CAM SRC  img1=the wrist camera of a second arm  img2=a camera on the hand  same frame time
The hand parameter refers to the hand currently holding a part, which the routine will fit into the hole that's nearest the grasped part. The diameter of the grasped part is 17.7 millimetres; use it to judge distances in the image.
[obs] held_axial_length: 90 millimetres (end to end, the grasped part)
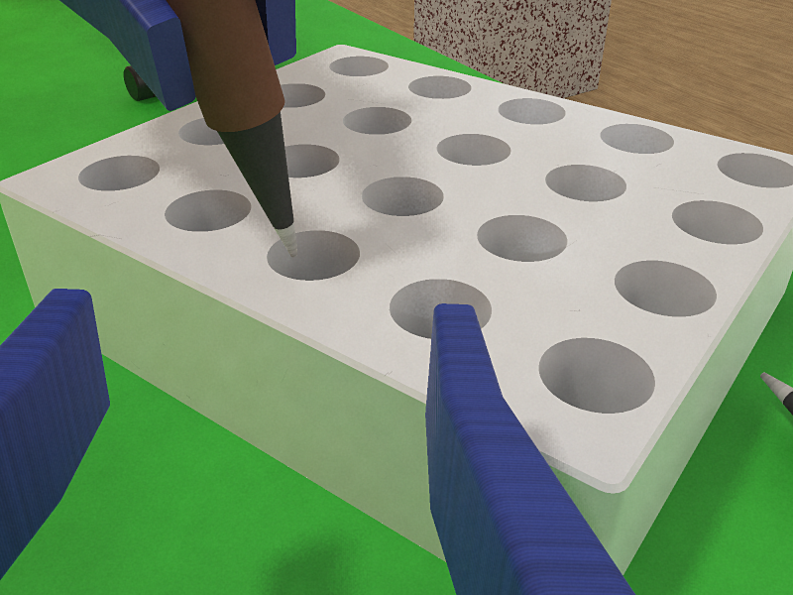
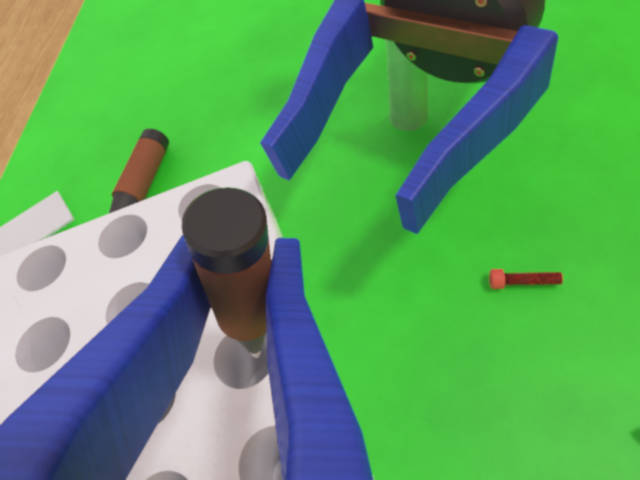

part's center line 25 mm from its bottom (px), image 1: (265, 171)
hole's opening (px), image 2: (244, 356)
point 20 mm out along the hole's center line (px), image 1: (308, 183)
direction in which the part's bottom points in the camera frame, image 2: [-0.04, 0.53, 0.85]
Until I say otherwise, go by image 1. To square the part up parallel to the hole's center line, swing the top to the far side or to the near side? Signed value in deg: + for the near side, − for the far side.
-5
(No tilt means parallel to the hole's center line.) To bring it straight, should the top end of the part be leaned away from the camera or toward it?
Lean it 5 degrees away from the camera.
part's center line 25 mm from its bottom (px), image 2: (250, 331)
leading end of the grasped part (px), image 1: (294, 255)
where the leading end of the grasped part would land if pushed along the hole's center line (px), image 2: (257, 356)
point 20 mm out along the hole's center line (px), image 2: (226, 337)
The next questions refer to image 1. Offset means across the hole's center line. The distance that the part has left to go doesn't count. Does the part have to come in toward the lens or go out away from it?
out
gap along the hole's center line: 1.4 mm
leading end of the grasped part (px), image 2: (256, 355)
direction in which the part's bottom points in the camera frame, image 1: [0.17, 0.73, 0.66]
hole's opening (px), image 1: (313, 254)
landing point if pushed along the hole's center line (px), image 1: (294, 259)
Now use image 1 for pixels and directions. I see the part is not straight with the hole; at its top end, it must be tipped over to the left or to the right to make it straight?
It must be tipped to the right.
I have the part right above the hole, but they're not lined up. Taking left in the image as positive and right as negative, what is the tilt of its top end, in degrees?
11°
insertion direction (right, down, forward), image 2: [0.17, 0.53, 0.83]
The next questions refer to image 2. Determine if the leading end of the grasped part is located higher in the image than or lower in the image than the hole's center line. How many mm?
0.3 mm lower
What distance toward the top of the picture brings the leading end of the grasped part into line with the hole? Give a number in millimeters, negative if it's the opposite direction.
0.3
